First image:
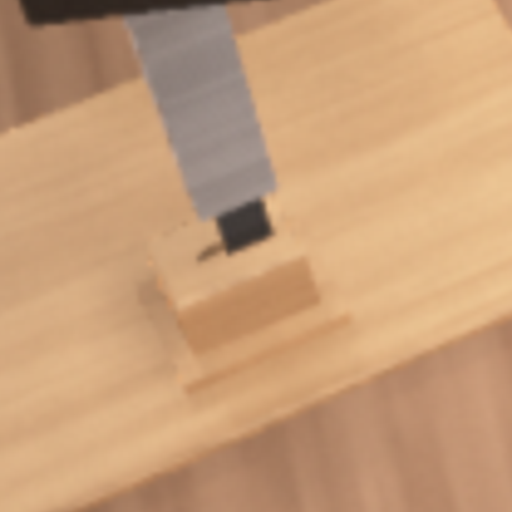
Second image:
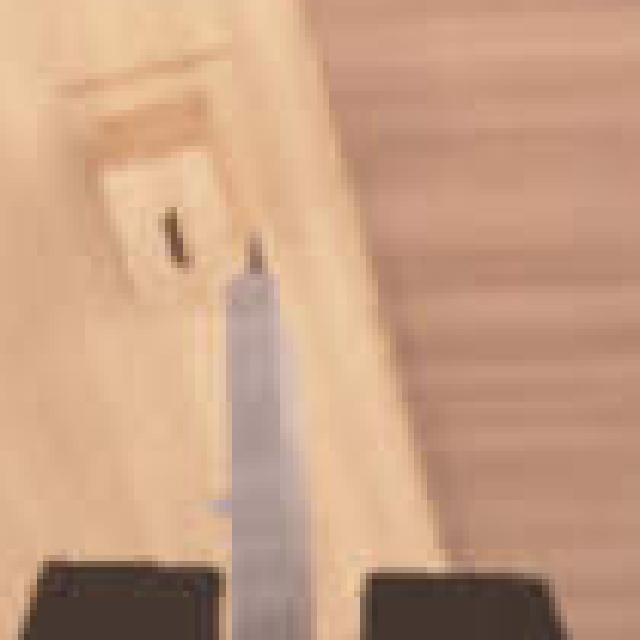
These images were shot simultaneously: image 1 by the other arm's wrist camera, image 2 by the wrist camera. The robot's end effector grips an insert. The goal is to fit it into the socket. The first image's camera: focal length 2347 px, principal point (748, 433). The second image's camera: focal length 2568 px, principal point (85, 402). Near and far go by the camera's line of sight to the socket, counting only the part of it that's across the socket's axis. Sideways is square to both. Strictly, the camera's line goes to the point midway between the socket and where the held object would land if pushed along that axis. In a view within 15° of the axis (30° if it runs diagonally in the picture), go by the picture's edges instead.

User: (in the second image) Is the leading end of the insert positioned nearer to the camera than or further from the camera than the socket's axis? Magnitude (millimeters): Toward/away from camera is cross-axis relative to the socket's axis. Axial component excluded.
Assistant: nearer, 2.9 mm
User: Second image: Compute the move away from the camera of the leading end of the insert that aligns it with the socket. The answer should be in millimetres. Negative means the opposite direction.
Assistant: 2.9
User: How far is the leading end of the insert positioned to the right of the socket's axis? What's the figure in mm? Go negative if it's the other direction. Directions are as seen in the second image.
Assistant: 5.5
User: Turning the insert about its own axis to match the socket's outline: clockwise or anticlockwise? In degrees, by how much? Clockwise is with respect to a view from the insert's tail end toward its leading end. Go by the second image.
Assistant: 0°
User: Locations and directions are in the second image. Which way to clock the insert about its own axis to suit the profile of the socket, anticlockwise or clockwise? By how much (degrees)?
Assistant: 0°
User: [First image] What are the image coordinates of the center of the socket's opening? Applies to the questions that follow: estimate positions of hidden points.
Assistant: (223, 246)
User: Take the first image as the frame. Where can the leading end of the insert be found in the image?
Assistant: (249, 243)
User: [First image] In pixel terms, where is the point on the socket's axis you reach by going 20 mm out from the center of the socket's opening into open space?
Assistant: (175, 115)
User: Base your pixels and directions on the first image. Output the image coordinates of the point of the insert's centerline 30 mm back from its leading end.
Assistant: (178, 26)
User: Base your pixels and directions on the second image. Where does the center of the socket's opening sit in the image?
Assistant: (175, 241)
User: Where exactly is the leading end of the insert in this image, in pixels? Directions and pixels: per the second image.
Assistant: (258, 259)
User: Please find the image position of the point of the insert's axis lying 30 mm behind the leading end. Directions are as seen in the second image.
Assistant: (271, 522)
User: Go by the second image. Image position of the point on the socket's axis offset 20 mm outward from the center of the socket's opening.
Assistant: (172, 396)
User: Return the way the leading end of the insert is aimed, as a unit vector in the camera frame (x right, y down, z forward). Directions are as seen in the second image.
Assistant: [0.03, -0.52, 0.85]
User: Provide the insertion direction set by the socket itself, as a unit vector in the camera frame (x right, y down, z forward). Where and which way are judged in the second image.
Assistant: [0.04, -0.53, 0.85]
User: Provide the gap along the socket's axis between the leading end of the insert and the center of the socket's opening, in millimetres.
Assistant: 8.1 mm
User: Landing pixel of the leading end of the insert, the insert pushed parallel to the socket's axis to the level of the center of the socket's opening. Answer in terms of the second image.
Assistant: (255, 201)
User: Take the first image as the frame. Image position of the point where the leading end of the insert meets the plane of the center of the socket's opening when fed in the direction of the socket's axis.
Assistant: (266, 292)
